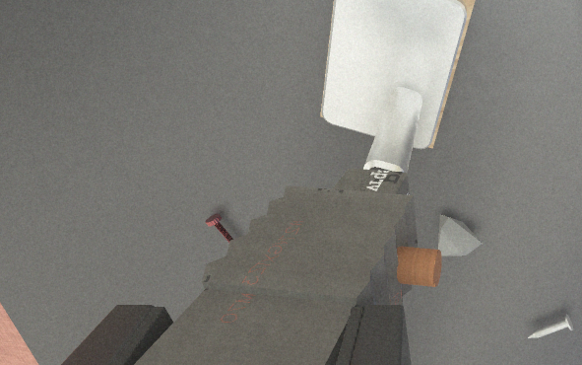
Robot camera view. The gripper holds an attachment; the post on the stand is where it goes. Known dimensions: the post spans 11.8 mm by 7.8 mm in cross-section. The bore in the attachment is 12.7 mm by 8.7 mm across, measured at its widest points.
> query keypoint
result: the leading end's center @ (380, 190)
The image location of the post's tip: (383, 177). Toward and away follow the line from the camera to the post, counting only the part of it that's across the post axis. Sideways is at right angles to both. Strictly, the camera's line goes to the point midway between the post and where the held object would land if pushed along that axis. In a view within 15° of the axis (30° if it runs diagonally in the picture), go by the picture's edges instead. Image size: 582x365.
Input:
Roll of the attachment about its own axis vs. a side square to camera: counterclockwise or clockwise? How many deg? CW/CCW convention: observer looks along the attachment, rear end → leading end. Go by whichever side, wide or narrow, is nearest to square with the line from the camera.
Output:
Counterclockwise, 34°
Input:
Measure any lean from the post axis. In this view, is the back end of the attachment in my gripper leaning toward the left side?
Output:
Yes
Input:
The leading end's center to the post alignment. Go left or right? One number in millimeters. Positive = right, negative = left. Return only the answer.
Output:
0.0
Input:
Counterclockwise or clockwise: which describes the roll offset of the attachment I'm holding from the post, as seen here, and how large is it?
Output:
Counterclockwise, 17°.
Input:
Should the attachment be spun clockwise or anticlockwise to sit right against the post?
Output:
clockwise
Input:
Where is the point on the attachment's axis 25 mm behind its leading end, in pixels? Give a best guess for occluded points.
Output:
(345, 244)
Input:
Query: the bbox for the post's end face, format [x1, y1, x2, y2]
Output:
[367, 167, 400, 186]
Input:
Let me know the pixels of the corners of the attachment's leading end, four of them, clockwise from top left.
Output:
(347, 167), (407, 171), (411, 212), (354, 207)
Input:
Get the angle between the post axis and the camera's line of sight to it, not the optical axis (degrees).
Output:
32°
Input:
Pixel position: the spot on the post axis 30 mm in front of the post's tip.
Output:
(363, 244)
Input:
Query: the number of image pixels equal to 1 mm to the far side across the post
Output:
3.1
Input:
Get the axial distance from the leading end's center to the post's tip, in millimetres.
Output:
6.9 mm
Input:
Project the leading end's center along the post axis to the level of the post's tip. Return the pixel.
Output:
(383, 177)
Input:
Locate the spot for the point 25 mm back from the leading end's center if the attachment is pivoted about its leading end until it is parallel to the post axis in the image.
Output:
(362, 250)
